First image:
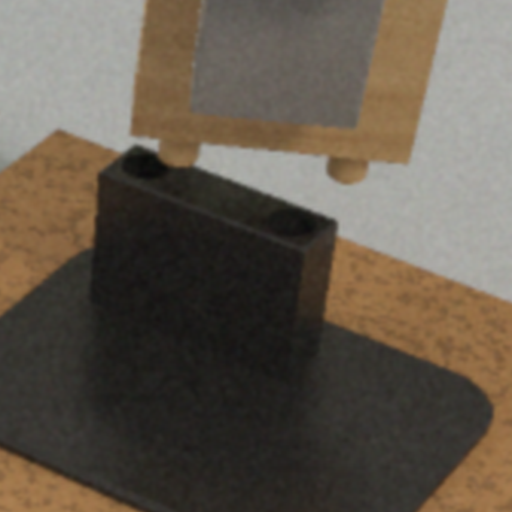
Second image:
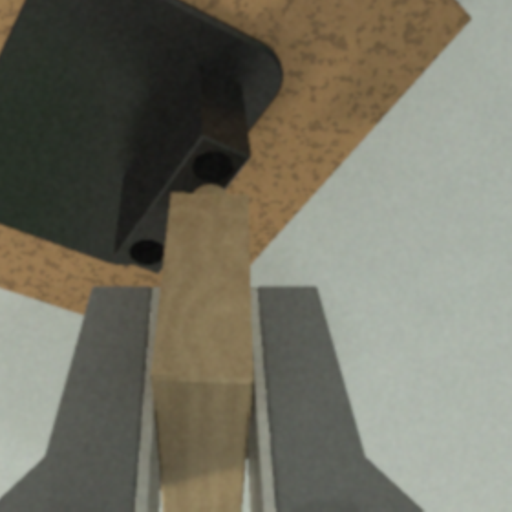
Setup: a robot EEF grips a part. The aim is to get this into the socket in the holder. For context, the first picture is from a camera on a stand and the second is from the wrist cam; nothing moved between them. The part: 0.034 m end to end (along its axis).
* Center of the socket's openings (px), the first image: (217, 194)
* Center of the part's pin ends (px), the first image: (261, 166)
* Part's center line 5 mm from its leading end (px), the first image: (267, 135)
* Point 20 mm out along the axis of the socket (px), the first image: (232, 59)
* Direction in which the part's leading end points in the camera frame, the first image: [-0.06, 0.69, 0.72]
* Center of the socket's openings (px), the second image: (178, 211)
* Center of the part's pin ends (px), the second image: (210, 241)
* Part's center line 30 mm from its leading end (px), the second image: (203, 423)
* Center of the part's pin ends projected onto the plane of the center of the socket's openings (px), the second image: (210, 235)
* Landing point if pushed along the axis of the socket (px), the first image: (260, 175)
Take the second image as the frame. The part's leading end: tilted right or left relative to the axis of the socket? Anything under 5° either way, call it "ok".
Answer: ok
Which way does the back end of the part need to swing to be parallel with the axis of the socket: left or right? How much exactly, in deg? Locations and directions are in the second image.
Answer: Right, 4°
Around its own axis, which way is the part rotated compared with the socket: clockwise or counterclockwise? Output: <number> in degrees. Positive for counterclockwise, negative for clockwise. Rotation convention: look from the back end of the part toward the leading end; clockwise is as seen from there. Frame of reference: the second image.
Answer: 30
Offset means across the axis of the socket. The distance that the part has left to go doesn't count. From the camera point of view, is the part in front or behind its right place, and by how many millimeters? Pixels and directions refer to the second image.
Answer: Behind, 6 mm
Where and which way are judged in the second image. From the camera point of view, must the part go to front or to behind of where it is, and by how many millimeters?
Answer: To front, 6 mm
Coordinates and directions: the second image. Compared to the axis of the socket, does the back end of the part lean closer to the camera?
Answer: No
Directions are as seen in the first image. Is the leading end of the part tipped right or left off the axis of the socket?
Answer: Left
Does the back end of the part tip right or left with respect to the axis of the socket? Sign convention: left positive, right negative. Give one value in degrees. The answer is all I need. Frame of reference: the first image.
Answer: -3
